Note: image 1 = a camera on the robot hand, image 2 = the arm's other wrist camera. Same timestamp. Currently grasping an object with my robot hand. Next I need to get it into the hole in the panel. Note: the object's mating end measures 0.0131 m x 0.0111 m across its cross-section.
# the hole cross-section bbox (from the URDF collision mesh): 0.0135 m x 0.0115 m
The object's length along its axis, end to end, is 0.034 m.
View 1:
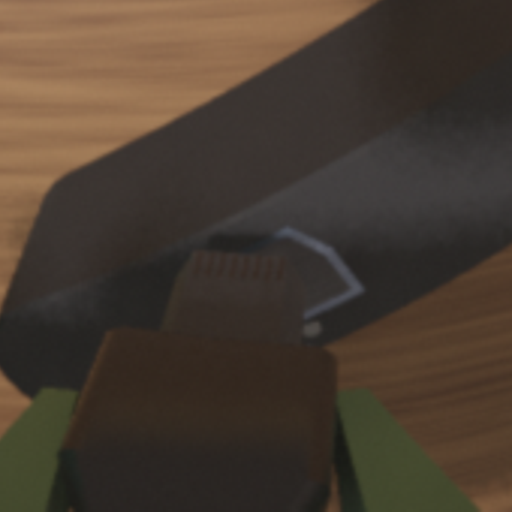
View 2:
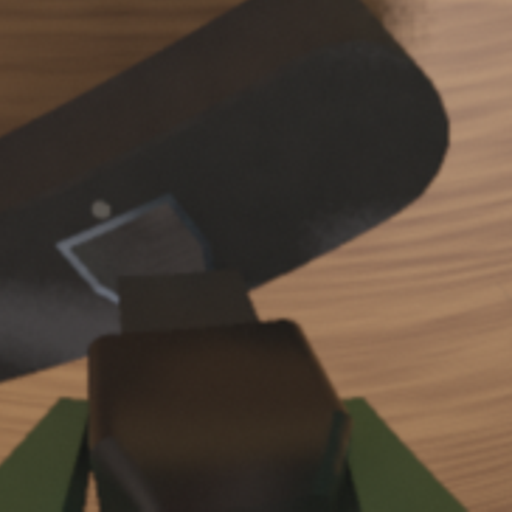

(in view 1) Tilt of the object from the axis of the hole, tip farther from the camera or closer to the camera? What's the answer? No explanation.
Closer
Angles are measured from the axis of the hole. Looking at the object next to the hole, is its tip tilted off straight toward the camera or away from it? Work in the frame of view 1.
Its tip is tilted off toward the camera.
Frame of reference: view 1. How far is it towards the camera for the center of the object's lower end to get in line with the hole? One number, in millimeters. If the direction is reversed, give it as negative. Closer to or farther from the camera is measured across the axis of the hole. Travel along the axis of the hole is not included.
-4.2
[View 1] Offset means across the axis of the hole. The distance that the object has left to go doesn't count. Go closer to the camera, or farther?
Farther.
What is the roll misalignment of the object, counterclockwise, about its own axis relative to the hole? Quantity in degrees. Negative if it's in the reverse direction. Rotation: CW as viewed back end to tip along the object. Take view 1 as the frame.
-32
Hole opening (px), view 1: (275, 285)
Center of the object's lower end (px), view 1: (241, 289)
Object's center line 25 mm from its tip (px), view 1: (198, 488)
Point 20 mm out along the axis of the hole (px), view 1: (292, 415)
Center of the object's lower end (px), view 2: (178, 311)
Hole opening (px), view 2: (144, 260)
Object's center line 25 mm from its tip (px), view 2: (219, 469)
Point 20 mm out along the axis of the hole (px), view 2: (126, 381)
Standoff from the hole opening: 4.8 mm
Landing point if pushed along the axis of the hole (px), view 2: (180, 286)
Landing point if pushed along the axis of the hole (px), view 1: (239, 262)
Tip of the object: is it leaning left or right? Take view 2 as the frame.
Left.
